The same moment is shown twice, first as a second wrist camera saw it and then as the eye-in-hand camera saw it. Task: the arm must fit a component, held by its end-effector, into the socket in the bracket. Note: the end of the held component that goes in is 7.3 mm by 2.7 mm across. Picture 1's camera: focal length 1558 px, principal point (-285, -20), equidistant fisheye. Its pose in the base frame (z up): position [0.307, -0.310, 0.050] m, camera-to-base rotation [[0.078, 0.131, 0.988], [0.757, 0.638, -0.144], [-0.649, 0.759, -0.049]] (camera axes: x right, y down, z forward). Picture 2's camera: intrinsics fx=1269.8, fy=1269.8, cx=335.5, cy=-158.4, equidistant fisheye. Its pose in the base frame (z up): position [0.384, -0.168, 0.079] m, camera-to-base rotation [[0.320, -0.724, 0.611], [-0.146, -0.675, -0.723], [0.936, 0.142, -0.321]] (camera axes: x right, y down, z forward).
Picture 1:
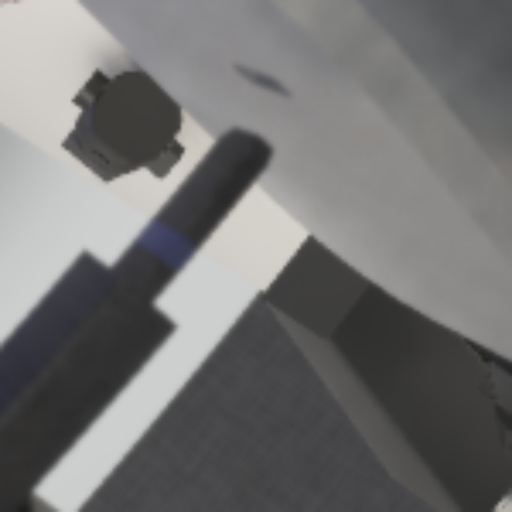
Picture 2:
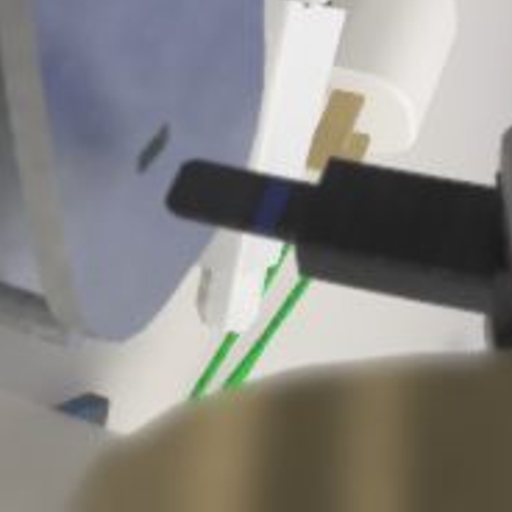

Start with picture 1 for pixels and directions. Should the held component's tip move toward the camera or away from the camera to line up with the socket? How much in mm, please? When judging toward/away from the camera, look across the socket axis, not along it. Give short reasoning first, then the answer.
Picture 1: tip at (254, 138), socket at (262, 80)
Picture 2: tip at (175, 185), socket at (153, 148)
Let g be the gap along the axis, d the offset away from picture 1's camera, and s the offset to the right in picture 1
s ≈ 2.5 mm
In picture 1 it looks 4.1 mm out along the axis: 0.98 g + 0.22 d = 4.1
In picture 2 it looks 3.2 mm across the axis (down is positive): -0.97 d - 0.23 s = 3.2
Solving: g = 5.1 mm, d = -3.9 mm
So: 3.9 mm away

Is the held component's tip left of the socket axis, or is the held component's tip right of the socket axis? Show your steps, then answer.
Tip at (254, 138), socket at (262, 80)
Gap along the axis ≈ 5.1 mm
Pushed straight in, it lands at (291, 90)
Its miss has a component of 29.0 px right
Scale that way ≈ 11.7 px/mm
Offset = 29.0 / 11.7 = 2.5 mm
So: right

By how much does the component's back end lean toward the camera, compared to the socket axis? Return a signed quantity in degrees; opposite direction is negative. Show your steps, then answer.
If it were straight, the component would be seen about 79° from end-on
It's seen about 81° from end-on
Its back end leans 81 - 79 = 2° away from the camera, so its tip points toward the camera
So: -2

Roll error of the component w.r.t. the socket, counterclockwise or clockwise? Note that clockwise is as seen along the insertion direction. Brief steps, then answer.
Across its tip, its midline runs from (245, 129) to (263, 146)
Matched to the socket, that would run from (247, 130) to (261, 145)
So it's rolled about 13° counterclockwise
So: counterclockwise
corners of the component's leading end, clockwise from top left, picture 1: (232, 125), (259, 134), (276, 151), (249, 141)
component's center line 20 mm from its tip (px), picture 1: (97, 324)
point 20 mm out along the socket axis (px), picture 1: (116, 263)
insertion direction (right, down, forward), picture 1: [0.65, -0.76, 0.05]
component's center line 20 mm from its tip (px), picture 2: (352, 223)
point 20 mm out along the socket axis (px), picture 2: (319, 190)
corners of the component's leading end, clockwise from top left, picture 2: (184, 158), (187, 171), (167, 211), (163, 199)
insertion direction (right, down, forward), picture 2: [-0.94, -0.14, 0.32]
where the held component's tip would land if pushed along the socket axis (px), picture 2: (134, 173)

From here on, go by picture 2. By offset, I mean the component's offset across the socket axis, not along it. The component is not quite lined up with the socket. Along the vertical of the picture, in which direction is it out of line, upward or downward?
Downward
